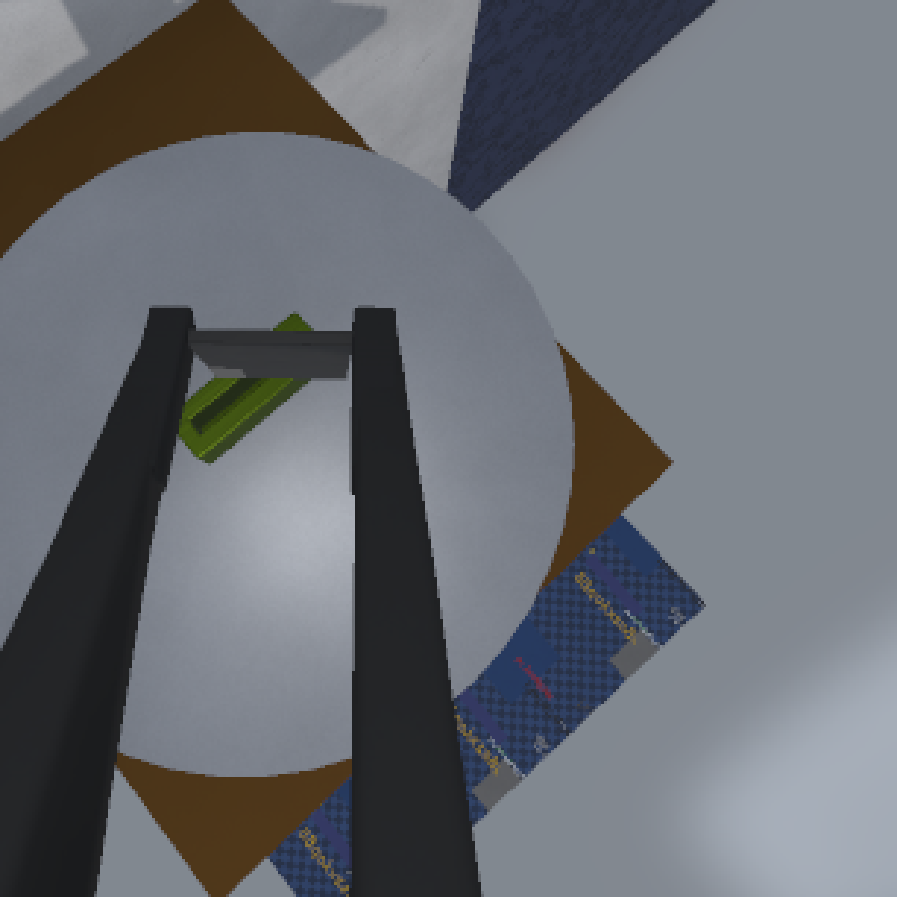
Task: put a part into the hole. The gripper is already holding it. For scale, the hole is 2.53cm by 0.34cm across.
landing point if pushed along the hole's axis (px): (283, 376)
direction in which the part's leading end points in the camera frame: [-0.03, 0.22, 0.98]
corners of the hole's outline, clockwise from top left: (188, 420), (293, 333), (304, 346), (200, 433)
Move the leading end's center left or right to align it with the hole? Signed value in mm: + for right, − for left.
-6.7
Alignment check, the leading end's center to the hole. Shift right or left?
left
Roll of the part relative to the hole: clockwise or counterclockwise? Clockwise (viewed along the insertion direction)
clockwise
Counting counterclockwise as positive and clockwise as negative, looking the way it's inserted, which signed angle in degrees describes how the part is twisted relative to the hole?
-42°
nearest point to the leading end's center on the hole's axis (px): (245, 380)
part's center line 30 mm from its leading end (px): (270, 340)
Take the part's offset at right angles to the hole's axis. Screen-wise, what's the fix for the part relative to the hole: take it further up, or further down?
Take it further down on the screen.
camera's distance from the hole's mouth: 14.8 cm
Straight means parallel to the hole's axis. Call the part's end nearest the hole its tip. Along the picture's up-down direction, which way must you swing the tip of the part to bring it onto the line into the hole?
Downward
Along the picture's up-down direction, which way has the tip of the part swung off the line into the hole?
Upward
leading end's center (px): (281, 373)
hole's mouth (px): (247, 383)
